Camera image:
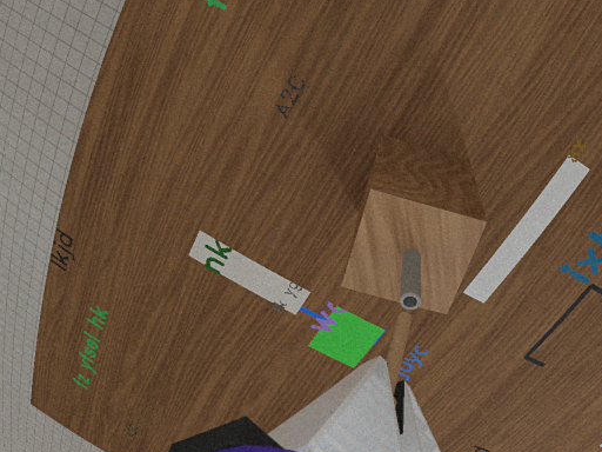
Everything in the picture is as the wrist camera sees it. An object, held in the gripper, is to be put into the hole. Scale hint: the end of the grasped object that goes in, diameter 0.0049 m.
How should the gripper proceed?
Tilt the object's tail end 7° right, pivoting on its leading end. Shift the object 2 mm right and 3 mm away from the camera. Then guide it straight in.
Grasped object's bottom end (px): [404, 317]
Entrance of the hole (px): [410, 301]
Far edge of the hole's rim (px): [410, 307]
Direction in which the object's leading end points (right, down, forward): [0.19, -0.33, 0.93]
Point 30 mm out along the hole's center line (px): [408, 353]
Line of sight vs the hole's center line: 36°
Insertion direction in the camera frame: [0.08, -0.35, 0.93]
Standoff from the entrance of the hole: 14 mm
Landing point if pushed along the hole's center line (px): [405, 295]
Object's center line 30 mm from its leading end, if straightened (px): [401, 375]
